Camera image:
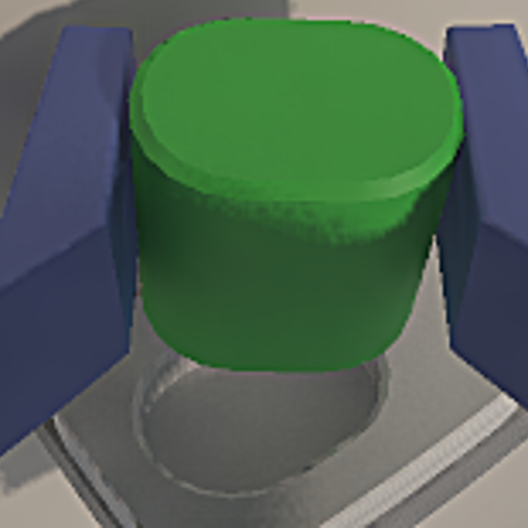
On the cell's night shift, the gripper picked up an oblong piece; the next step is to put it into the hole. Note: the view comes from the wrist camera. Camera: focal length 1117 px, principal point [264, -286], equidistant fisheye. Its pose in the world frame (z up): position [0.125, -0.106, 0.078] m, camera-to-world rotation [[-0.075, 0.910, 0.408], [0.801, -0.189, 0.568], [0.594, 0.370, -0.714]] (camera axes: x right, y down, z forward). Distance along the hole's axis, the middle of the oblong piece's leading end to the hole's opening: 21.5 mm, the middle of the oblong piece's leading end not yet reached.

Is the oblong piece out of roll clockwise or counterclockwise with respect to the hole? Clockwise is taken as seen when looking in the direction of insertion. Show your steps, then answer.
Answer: Across its leading end, its midline runs from [153, 289] to [399, 294]
Matched to the hole, that would run from [174, 353] to [371, 235]
So it's rolled about 36° clockwise
Answer: clockwise
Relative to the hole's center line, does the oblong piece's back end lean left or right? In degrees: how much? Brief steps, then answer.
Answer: Leading end at [276, 294]
30 mm back along its center line: [295, 132]
If it were straight, that would be at [279, 117]
The difference has a component of 16.2 px right
At about 11.08 px/mm, that's 16.2 / 11.08 = 1.5 mm
Its back end leans asin(1.5 / 30) = 3° that way, so its leading end points left
Answer: right, 3°
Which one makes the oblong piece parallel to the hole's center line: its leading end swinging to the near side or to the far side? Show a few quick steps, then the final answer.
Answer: If it were straight, the oblong piece would be seen about 33° from end-on
It's seen about 30° from end-on
Its back end leans 33 - 30 = 3° to the near side, so its leading end points to the far side
Answer: near side
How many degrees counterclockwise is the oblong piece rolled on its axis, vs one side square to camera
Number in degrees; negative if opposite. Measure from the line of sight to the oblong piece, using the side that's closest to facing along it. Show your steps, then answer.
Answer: Across its leading end, its midline runs from [153, 289] to [399, 294]
Square to the camera, that would run from [155, 278] to [399, 304]
So it's rolled about 6° counterclockwise
Answer: 6
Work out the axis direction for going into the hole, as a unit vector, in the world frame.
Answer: [1.00, 0.09, 0.00]
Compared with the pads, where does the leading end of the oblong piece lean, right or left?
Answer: left
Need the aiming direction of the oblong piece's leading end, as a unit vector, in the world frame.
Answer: [0.99, 0.09, -0.08]
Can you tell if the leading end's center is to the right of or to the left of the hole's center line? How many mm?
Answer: right, 1.7 mm
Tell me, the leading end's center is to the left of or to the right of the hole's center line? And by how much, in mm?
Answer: right, 1.7 mm
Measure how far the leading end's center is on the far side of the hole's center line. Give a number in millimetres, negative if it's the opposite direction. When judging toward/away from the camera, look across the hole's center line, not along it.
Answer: 1.3
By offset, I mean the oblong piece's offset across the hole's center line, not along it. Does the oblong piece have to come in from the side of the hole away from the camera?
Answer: Yes
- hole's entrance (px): [261, 391]
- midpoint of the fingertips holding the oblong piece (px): [288, 107]
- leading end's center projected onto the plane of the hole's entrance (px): [275, 383]
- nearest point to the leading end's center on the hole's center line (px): [261, 303]
